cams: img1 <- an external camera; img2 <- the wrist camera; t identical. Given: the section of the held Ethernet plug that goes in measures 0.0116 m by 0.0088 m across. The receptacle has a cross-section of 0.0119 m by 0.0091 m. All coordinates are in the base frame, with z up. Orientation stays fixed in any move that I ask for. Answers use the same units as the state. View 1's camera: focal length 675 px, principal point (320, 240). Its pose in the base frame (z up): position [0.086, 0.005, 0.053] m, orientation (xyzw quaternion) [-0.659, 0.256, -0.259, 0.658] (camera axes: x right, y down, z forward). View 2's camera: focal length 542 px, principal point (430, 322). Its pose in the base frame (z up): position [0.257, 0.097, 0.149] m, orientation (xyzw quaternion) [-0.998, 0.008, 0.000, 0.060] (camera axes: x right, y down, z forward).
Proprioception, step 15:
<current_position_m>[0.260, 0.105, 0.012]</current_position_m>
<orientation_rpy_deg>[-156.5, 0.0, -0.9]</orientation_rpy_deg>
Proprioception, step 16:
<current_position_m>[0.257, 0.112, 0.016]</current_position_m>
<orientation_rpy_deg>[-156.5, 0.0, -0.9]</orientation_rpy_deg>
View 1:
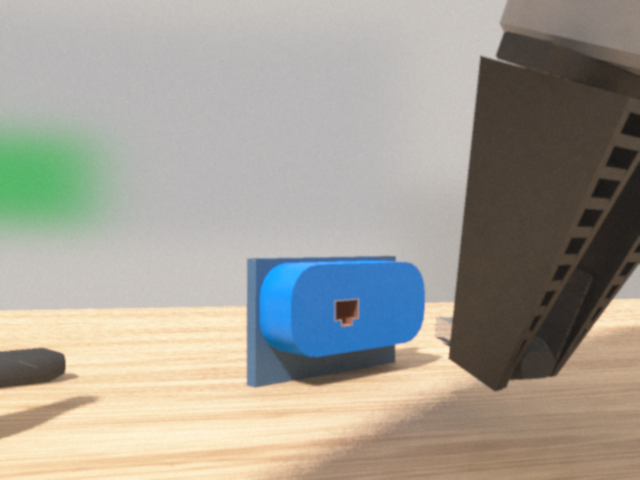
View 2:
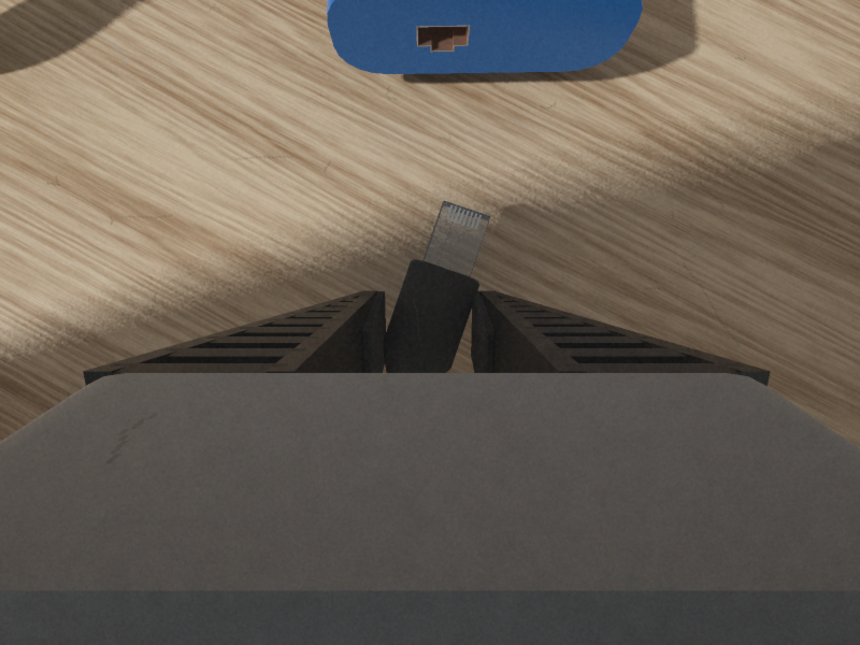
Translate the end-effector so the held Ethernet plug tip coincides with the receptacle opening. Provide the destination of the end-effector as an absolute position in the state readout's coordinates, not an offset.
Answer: [0.252, 0.155, 0.018]

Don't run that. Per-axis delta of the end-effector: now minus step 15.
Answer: [-0.003, 0.007, 0.004]
